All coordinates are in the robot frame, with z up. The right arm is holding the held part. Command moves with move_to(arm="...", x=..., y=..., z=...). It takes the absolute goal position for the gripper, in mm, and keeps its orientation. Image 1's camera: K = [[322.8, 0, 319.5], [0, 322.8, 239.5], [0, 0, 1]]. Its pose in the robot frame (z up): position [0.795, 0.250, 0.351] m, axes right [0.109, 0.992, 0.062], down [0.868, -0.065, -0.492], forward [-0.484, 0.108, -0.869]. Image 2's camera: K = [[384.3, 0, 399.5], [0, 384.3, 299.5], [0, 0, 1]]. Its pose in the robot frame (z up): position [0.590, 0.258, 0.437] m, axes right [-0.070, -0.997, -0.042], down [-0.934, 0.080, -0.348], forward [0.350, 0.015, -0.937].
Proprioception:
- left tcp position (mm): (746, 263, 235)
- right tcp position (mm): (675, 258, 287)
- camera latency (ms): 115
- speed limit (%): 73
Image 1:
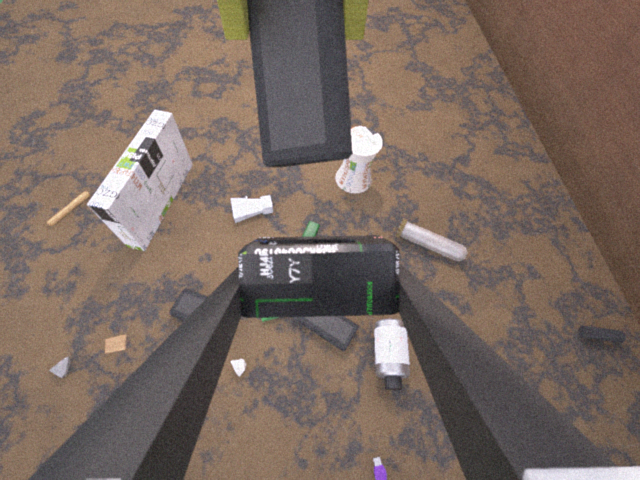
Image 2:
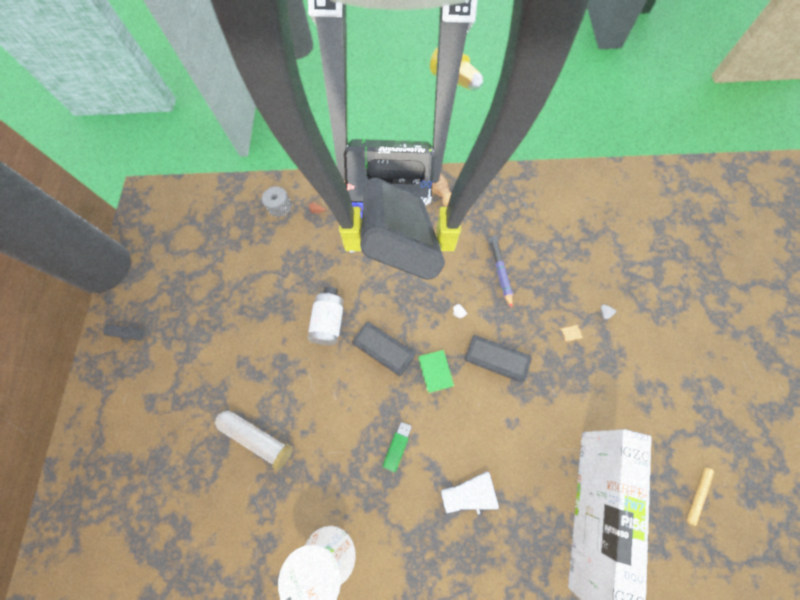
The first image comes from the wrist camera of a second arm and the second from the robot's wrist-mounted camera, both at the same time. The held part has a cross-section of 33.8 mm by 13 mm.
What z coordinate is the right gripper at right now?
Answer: 287
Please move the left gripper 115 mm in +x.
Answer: move_to(arm="left", x=861, y=263, z=235)
